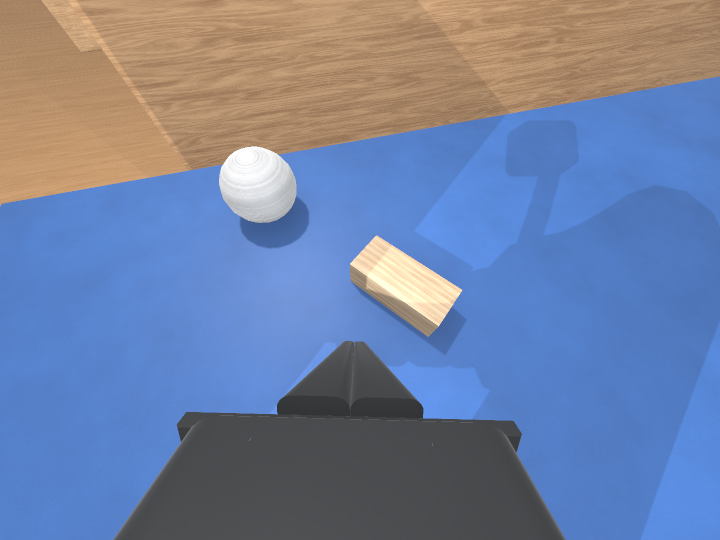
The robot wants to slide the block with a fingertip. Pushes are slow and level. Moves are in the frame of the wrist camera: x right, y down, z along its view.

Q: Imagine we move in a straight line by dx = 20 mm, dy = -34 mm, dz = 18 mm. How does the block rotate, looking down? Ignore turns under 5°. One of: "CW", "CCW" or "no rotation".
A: CW

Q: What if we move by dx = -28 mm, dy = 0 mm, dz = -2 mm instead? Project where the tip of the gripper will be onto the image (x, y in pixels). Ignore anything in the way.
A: [302, 347]

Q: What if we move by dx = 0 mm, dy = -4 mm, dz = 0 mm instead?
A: [354, 339]
